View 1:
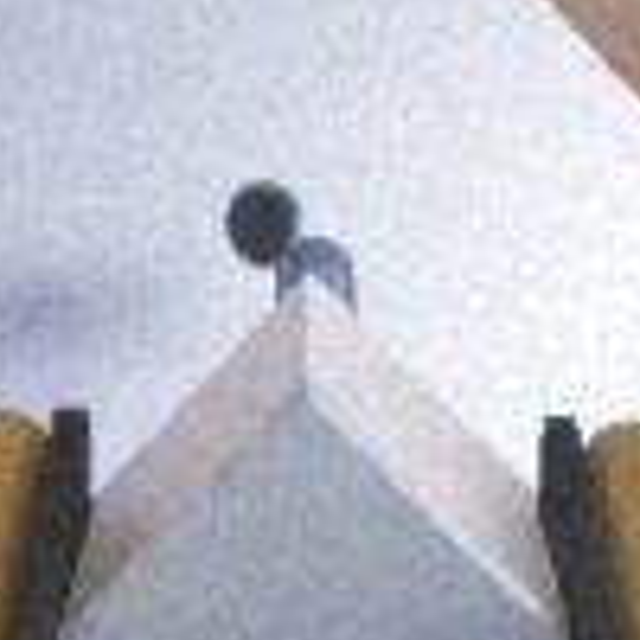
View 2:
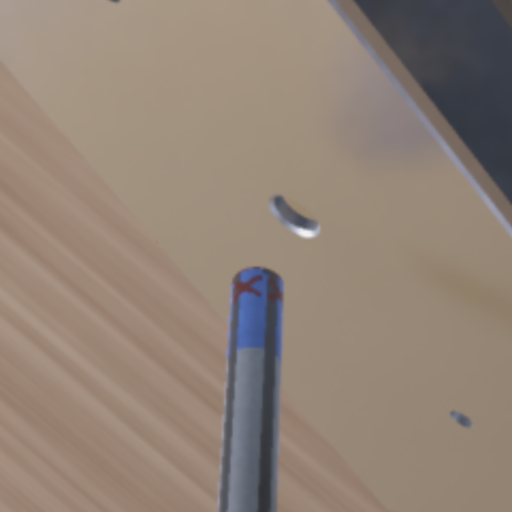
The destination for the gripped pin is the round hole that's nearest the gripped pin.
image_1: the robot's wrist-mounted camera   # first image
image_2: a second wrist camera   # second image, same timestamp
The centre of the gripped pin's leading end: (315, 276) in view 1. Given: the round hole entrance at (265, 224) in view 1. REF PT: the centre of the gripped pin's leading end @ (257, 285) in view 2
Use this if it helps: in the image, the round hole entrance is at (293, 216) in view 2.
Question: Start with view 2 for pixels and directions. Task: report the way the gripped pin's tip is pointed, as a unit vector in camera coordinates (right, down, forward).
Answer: [0.10, -0.57, 0.81]

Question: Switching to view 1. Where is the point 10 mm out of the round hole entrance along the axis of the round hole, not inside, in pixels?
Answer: (328, 210)

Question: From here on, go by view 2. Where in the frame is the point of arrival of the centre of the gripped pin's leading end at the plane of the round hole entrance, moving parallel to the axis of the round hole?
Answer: (313, 204)

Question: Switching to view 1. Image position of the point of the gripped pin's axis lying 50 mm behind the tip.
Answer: (313, 489)

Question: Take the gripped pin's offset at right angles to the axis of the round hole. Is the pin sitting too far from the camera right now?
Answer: No

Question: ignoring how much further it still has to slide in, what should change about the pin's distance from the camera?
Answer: make it farther

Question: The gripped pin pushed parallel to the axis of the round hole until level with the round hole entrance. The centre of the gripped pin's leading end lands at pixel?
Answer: (241, 289)

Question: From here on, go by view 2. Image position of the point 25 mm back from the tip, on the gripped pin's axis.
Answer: (248, 484)

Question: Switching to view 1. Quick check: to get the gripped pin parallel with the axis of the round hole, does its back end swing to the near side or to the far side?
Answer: Far side

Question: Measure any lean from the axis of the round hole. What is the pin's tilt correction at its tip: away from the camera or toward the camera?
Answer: The tip needs 30° toward the camera.

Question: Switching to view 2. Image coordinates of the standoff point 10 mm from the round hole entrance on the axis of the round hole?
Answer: (247, 283)

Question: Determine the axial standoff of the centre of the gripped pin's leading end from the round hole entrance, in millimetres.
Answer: 12 mm

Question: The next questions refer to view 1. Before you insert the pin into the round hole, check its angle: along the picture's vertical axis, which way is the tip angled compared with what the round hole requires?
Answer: Up

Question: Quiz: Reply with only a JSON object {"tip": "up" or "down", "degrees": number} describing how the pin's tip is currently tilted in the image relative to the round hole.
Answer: {"tip": "up", "degrees": 11}

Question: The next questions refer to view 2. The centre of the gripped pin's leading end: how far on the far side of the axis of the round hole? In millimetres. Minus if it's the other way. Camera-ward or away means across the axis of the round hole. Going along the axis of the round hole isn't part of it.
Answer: -5

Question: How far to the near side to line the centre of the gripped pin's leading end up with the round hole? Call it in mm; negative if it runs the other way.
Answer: -5
